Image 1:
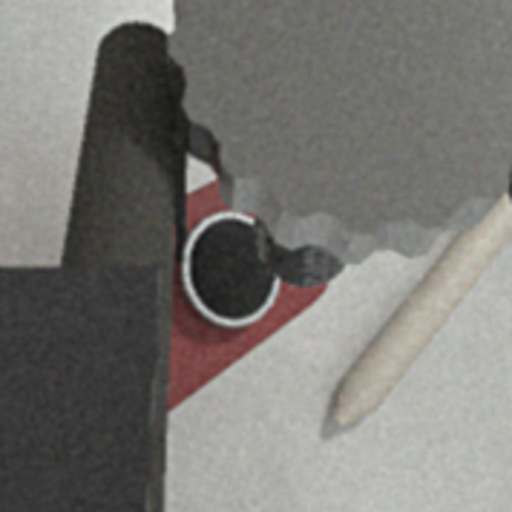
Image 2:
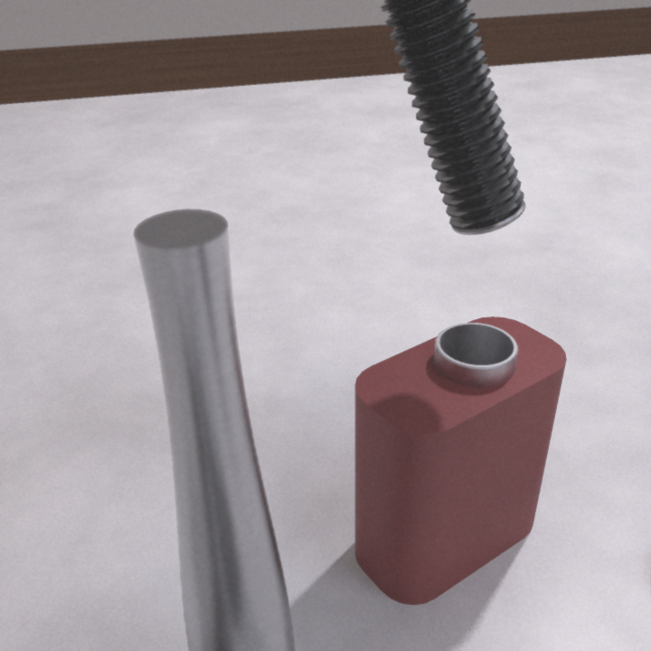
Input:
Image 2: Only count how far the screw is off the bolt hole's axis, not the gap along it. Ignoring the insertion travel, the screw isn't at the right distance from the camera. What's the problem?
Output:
It's too far from the camera.
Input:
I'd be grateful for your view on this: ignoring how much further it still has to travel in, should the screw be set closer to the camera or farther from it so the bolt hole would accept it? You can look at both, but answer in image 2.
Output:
closer
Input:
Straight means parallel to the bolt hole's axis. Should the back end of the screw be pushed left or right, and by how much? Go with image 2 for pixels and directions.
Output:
Right, 21°
